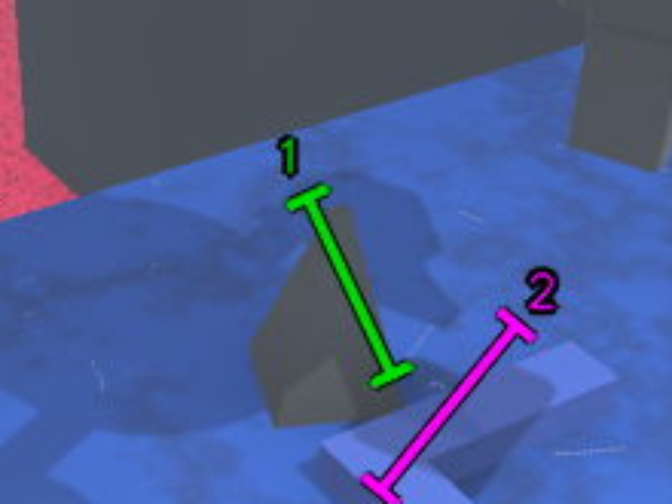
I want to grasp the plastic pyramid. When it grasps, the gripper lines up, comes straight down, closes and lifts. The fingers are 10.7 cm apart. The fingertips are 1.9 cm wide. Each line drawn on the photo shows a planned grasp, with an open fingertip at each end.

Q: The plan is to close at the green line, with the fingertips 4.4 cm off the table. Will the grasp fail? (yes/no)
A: no
